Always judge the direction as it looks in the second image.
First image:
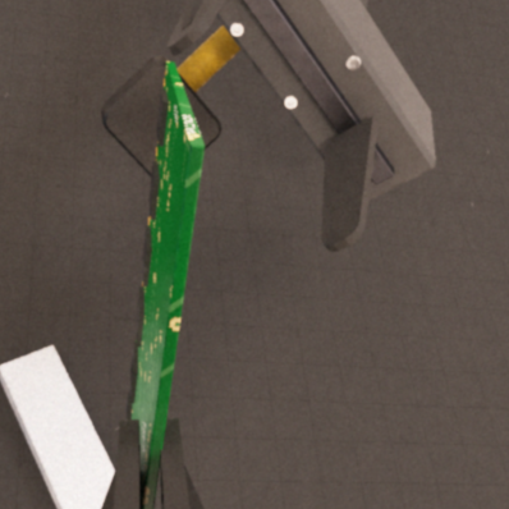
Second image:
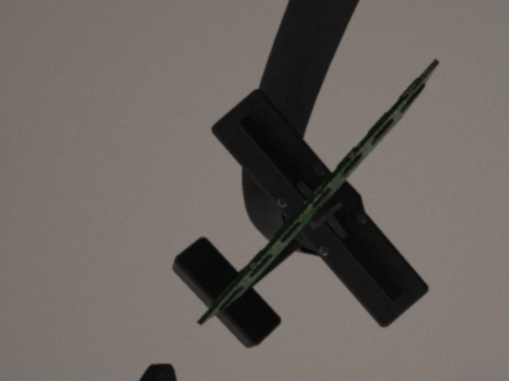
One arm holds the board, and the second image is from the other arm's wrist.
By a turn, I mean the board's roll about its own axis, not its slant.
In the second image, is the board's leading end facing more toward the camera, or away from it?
Toward

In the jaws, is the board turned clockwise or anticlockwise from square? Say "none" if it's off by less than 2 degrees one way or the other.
Anticlockwise
